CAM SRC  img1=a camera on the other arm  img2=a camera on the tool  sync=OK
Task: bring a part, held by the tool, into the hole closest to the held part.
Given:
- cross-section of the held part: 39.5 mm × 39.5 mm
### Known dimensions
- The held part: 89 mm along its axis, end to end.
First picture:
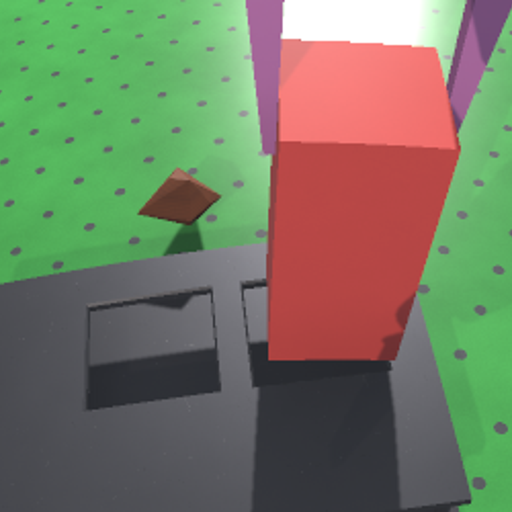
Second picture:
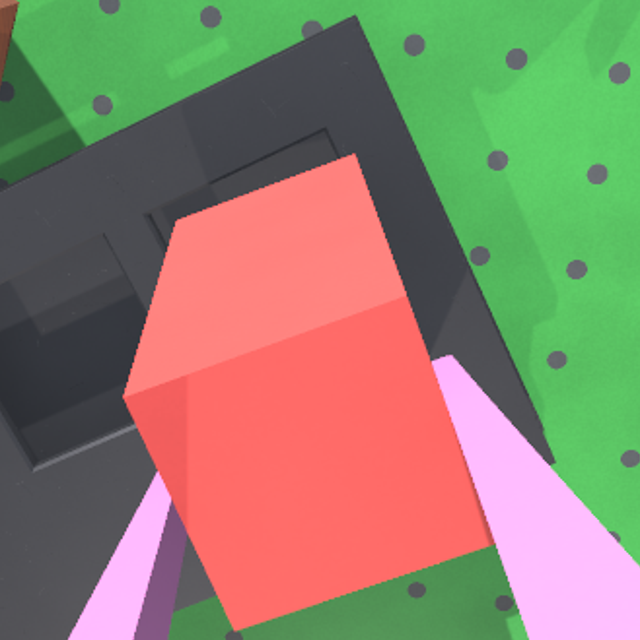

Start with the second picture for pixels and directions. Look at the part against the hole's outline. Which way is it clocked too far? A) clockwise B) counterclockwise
A

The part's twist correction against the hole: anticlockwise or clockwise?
The twist correction is anticlockwise.

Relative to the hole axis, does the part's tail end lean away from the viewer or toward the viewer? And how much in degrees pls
0°

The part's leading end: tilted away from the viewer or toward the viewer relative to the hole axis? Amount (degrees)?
0°

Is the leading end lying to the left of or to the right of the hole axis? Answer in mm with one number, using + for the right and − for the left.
5

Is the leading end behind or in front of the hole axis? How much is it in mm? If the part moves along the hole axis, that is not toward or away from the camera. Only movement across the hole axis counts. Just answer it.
in front, 2 mm

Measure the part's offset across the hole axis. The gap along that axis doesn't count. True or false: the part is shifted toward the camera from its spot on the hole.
True

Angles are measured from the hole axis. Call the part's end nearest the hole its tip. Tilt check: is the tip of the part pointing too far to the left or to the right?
left

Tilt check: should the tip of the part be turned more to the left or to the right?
right
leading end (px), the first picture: (328, 307)
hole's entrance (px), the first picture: (313, 323)
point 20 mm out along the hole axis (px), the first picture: (312, 284)
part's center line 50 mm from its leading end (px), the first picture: (346, 200)
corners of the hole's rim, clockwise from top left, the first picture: (242, 283), (366, 269), (389, 369), (254, 385)
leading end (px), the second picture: (298, 272)
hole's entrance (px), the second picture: (278, 261)
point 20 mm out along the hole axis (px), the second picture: (269, 287)
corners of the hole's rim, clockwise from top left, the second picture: (146, 215), (324, 131), (407, 307), (235, 381)
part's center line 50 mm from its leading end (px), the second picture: (306, 362)
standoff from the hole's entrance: 10 mm
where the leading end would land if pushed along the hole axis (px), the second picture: (301, 259)
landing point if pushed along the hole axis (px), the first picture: (328, 326)

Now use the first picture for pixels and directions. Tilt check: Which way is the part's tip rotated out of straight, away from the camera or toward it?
The tip is rotated 3° away from the camera.

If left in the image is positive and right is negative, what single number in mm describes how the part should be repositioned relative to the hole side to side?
+5 mm

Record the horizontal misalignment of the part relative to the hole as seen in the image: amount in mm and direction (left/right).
5 mm right
